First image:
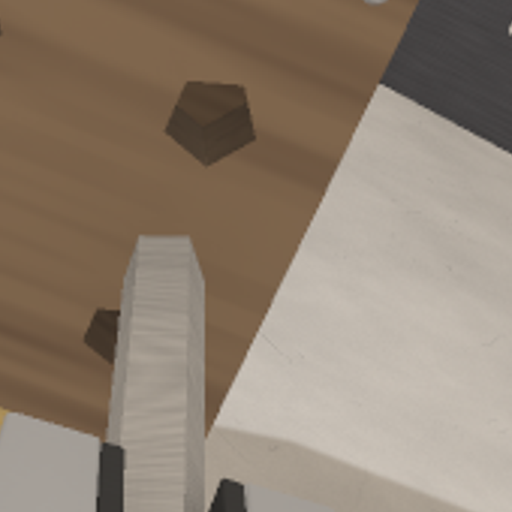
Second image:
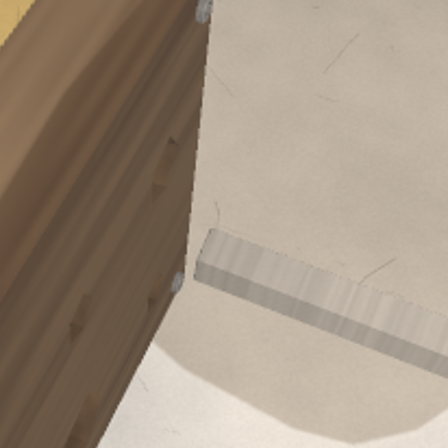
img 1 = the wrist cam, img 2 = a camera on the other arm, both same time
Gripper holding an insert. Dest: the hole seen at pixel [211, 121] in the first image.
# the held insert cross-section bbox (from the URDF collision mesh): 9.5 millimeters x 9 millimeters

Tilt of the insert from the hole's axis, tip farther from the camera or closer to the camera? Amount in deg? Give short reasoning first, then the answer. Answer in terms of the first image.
If it were straight, the insert would be seen about 22° from end-on
It's seen about 25° from end-on
Its rear end leans 25 - 22 = 3° farther from the camera, so its tip points closer to the camera
So: closer, 3 deg

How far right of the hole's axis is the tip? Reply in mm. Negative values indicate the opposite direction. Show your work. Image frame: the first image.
Tip at (164, 266), hole at (211, 121)
Gap along the axis ≈ 7.6 mm
Pushed straight in, it lands at (163, 243)
Its miss has a component of 54.5 px left
Scale that way ≈ 8.25 px/mm
Offset = 54.5 / 8.25 = 6.6 mm
So: -6.6

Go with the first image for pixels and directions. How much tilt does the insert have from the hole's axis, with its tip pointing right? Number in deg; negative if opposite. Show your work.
Tip at (164, 266)
30 mm back along its center line: (157, 393)
If it were straight, that would be at (165, 376)
The difference has a component of 9.1 px left
At about 9.98 px/mm, that's 9.1 / 9.98 = 0.9 mm
Its rear end leans asin(0.9 / 30) = 2° that way, so its tip points right
So: 2

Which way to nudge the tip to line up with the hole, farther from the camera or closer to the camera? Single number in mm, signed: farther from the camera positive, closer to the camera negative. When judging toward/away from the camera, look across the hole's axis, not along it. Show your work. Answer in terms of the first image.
The first image: tip at (164, 266), hole at (211, 121)
The second image: tip at (203, 251), hole at (163, 169)
Let g be the gap along the axis, d the offset away from the first image's camera, and s the offset to the right in the first image
s ≈ -6.6 mm
In the first image it looks 16.4 mm out along the axis: 0.28 g + 0.96 d + 0.06 s = 16.4
In the second image it looks 10.3 mm out along the axis: 0.97 g + 0.22 d + 0.06 s = 10.3
Solving: g = 7.6 mm, d = 15.3 mm
So: -15.3
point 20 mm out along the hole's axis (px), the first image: (217, 173)
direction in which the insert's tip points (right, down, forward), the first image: [0.03, -0.35, 0.93]
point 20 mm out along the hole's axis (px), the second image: (287, 209)
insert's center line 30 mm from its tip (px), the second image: (377, 317)
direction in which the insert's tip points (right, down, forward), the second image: [-0.91, -0.37, 0.17]
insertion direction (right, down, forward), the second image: [-0.91, -0.34, 0.23]
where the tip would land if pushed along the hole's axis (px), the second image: (161, 236)

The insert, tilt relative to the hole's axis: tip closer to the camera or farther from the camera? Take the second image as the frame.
closer
